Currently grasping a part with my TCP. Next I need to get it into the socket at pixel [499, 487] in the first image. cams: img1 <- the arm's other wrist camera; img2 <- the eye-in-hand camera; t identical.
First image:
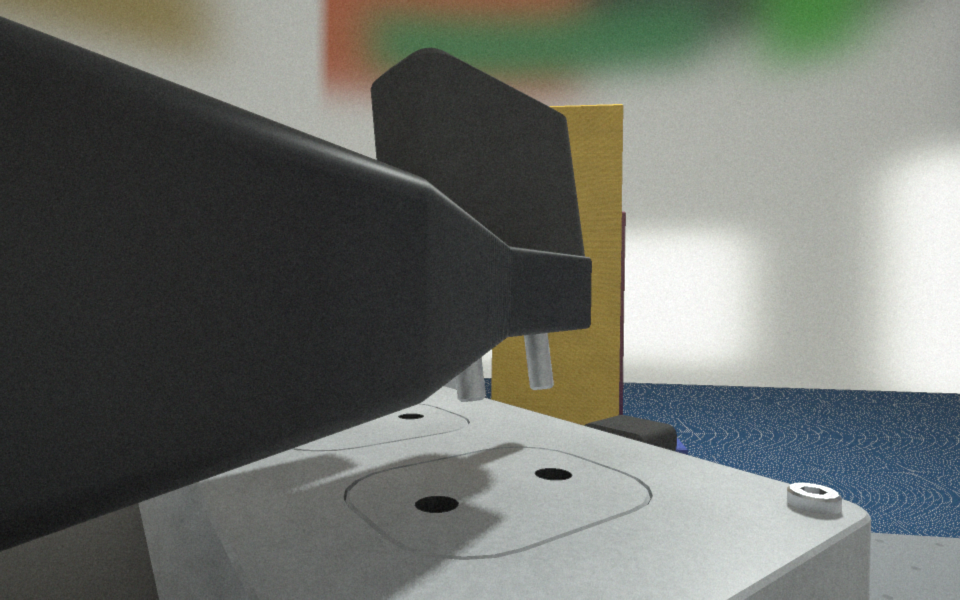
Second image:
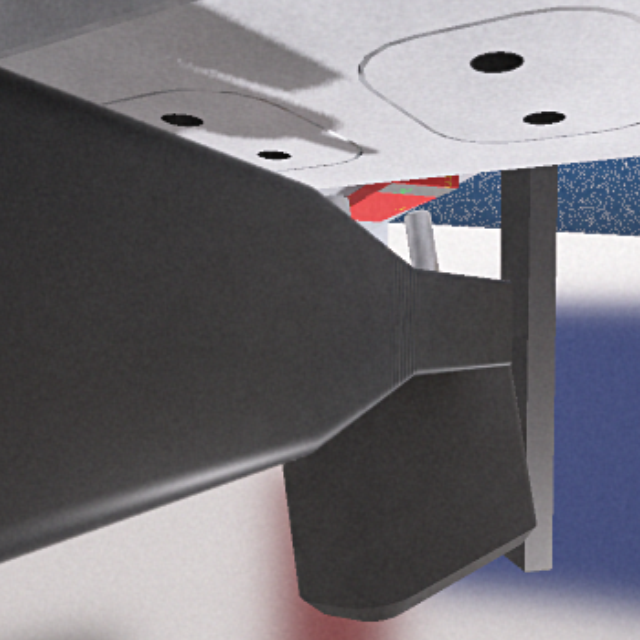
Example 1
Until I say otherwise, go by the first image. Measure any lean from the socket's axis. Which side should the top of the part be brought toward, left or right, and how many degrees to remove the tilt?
Right, 7°
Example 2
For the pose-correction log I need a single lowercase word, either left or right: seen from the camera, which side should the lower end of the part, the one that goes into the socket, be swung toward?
left
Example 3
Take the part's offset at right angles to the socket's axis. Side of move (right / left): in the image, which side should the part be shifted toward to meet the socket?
Left
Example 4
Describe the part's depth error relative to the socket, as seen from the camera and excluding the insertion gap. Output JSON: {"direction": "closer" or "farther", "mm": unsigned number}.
{"direction": "farther", "mm": 21}
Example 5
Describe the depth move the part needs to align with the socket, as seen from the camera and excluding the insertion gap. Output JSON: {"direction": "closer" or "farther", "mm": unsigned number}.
{"direction": "closer", "mm": 21}
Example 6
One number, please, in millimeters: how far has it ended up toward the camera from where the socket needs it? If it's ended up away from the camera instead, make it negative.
-21 mm
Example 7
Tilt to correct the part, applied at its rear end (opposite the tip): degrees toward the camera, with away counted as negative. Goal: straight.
8°
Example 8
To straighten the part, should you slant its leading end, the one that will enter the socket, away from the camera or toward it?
away
